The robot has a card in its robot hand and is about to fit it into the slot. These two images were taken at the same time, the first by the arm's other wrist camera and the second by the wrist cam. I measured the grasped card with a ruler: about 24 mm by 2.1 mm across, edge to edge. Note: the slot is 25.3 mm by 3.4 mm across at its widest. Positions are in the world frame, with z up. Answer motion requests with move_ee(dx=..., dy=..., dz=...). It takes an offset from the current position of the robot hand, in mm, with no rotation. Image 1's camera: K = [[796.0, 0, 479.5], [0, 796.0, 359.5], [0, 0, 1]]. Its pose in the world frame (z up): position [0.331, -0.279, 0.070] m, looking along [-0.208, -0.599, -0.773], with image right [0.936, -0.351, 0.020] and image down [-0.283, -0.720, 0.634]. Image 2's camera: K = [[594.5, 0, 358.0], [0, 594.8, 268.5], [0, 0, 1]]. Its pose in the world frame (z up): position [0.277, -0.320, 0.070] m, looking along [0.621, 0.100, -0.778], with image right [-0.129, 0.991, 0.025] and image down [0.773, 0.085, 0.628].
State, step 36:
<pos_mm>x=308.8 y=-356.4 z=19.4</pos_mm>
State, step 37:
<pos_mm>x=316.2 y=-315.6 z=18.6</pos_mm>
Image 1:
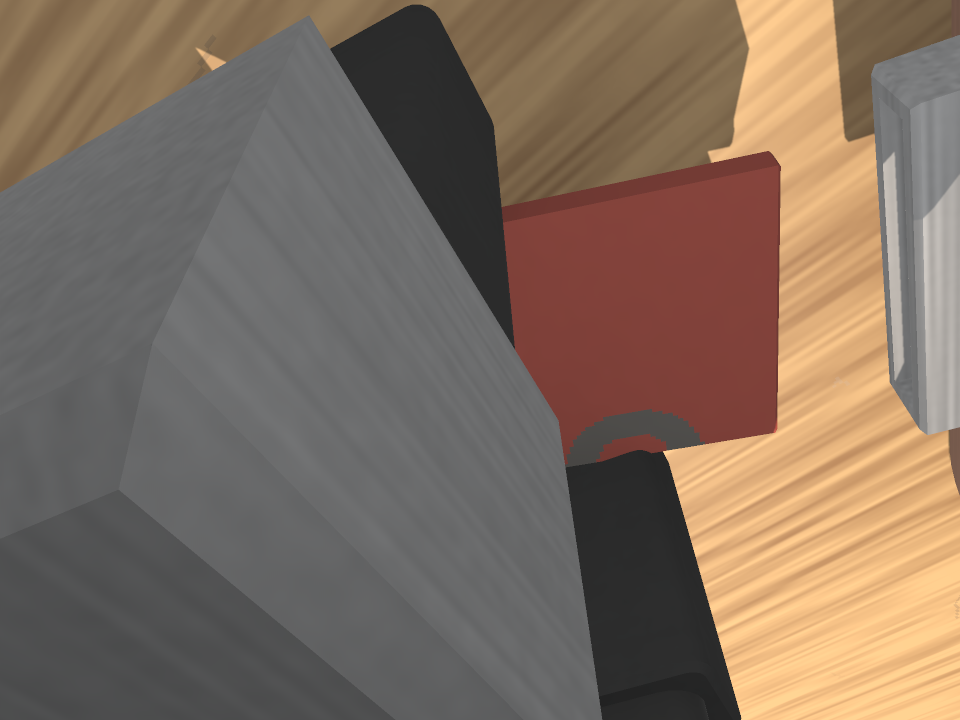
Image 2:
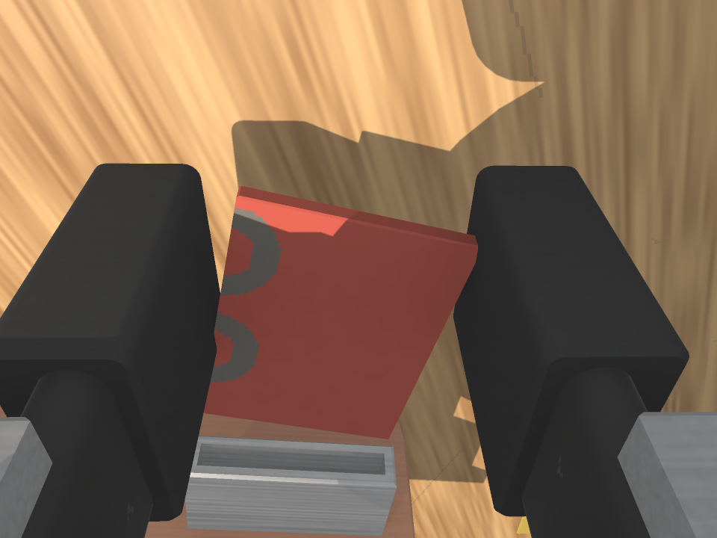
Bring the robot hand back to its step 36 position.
move_ee(dx=-7.4, dy=-40.8, dz=0.8)
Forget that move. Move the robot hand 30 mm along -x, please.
move_ee(dx=-30.0, dy=0.0, dz=0.0)
